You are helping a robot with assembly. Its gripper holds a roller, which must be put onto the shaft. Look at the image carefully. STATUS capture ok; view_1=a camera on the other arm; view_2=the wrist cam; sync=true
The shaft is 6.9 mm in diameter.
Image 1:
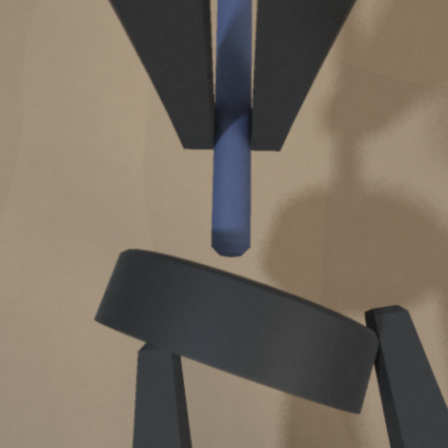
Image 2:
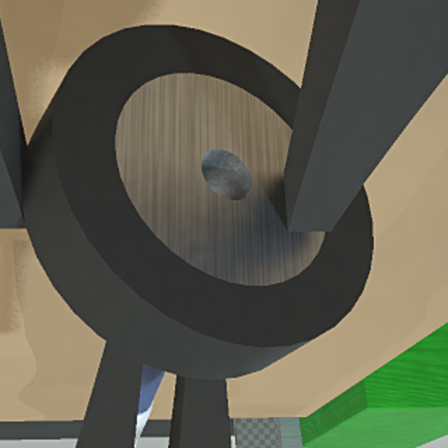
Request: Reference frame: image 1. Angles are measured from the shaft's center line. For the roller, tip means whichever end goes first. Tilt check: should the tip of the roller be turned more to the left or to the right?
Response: left
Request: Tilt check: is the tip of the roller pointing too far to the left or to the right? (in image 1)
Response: right
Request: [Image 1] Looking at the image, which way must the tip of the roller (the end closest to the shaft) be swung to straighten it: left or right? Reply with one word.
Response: left
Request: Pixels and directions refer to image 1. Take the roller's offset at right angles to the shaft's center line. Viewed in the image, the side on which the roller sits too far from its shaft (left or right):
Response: Right
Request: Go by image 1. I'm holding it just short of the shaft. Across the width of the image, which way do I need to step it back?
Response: To the left.
